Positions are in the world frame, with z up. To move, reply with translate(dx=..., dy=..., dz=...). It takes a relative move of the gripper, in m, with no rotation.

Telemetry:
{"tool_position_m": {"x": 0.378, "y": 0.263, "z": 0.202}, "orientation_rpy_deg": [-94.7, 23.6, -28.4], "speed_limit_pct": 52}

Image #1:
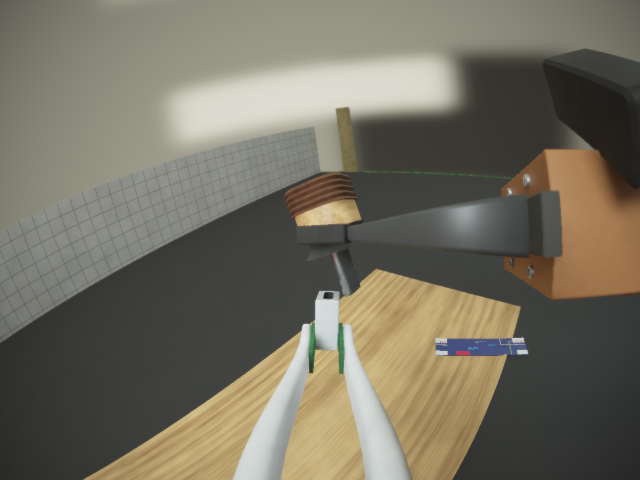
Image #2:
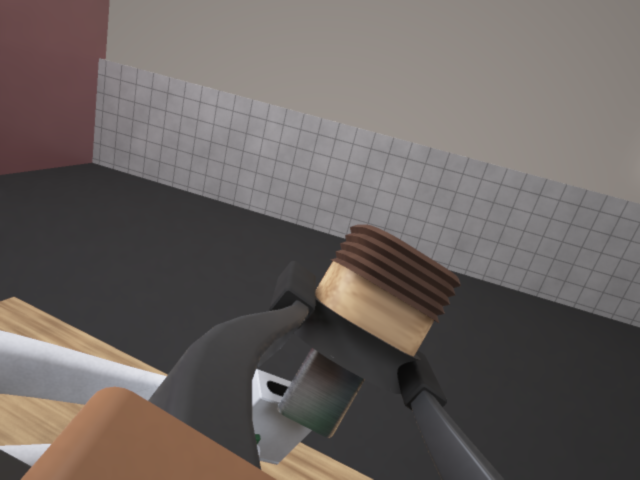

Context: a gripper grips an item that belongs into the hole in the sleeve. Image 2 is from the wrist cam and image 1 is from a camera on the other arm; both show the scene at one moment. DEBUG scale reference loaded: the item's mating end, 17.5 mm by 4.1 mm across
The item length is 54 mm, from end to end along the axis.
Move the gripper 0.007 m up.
translate(dx=0.000, dy=0.000, dz=0.007)
